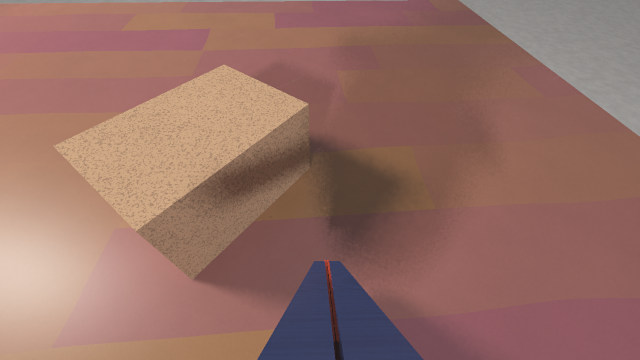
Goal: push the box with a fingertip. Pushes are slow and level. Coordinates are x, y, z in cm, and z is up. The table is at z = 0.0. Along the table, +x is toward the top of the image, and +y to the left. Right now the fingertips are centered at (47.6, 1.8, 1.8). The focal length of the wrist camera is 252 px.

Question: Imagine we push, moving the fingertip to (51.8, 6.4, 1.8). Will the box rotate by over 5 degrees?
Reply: No

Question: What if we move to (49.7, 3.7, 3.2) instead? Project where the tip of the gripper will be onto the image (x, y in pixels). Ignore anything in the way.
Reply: (280, 204)
